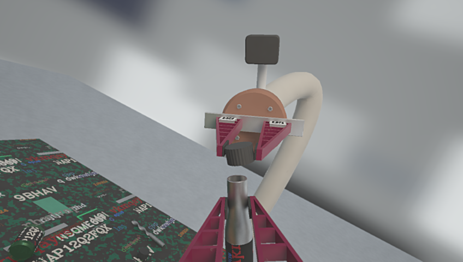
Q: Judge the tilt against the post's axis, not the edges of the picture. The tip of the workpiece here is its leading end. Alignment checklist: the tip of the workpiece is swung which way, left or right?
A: right
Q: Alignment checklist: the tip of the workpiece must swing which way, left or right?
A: left
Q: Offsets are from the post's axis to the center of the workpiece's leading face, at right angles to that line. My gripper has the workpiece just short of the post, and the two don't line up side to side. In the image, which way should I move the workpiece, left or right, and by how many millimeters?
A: Left, 3 mm
